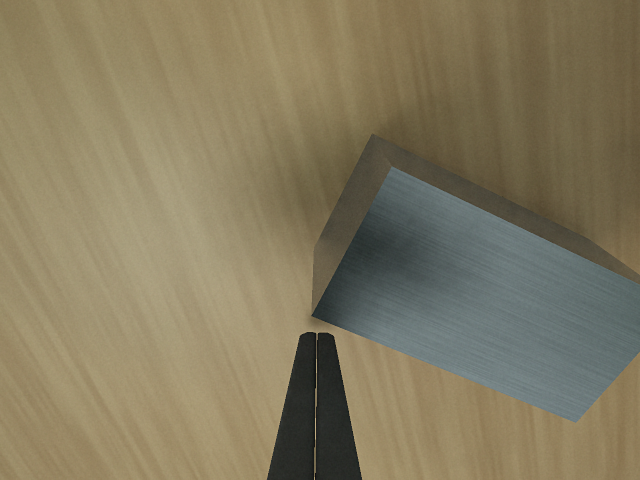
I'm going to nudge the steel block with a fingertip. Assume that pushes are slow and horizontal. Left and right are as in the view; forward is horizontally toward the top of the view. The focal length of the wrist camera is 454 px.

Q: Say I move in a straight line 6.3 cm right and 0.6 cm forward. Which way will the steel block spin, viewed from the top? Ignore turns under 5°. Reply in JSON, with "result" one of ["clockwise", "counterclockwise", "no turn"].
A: {"result": "counterclockwise"}

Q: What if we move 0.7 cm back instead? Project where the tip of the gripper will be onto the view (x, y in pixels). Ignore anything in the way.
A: (317, 357)
